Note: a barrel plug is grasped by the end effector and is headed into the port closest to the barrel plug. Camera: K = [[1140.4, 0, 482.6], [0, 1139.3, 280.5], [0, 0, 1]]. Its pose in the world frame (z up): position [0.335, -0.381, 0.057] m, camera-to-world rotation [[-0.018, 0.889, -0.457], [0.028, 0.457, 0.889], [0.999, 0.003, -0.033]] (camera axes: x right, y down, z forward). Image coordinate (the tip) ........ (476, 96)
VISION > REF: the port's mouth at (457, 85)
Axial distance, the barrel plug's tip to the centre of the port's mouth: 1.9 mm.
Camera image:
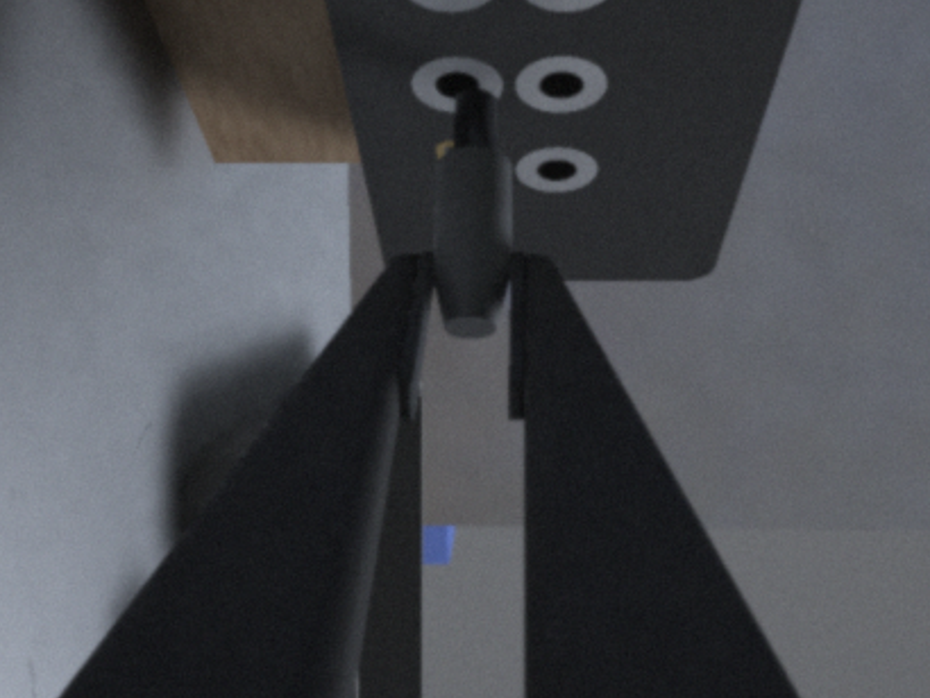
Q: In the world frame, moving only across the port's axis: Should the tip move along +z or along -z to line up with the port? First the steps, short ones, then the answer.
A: Move right ≈ -2.5 mm, along [0.00, 0.06, 1.00]
Move farther from the camera ≈ 0.4 mm, along [0.00, 1.00, -0.06]
z: -2.5 × 1.0 + 0.4 × -0.06 = -2.5 mm
Final answer: -z
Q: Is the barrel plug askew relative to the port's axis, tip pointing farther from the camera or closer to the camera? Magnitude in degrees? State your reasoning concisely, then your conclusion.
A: Tip at (476, 96)
30 mm back along its center line: (470, 303)
If it were straight, that would be at (470, 303)
The difference has a component of 0.6 px closer to the camera
At about 3.73 px/mm, that's 0.6 / 3.73 = 0.2 mm
Its back end leans asin(0.2 / 30) = 0° that way
Final answer: 0 degrees
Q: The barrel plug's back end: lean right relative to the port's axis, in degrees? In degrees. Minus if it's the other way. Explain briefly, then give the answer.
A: Tip at (476, 96)
30 mm back along its center line: (470, 303)
If it were straight, that would be at (470, 303)
The difference has a component of 0.2 px left
At about 8.5 px/mm, that's 0.2 / 8.5 = 0.0 mm
Its back end leans asin(0.0 / 30) = 0° that way
Final answer: 0
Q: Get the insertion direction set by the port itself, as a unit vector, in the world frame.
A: [-1.00, 0.00, 0.00]
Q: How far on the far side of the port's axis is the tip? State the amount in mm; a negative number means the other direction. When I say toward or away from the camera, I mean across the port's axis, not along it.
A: -0.4
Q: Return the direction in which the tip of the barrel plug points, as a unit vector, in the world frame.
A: [-1.00, 0.01, 0.00]
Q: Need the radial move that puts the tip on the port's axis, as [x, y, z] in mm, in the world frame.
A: [0.0, 0.2, -2.5]
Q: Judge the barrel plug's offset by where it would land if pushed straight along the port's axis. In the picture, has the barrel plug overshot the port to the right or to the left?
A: It has overshot to the right.
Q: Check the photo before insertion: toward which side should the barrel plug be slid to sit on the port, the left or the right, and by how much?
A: The left, 2.5 mm
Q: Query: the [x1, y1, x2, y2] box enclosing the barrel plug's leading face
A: [461, 87, 490, 105]
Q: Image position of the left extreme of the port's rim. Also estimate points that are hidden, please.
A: (434, 84)
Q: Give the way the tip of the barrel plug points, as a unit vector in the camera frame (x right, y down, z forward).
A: [0.02, -0.89, 0.46]
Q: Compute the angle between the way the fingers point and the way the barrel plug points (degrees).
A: 34
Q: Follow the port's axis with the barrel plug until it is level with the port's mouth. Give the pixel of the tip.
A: (476, 84)
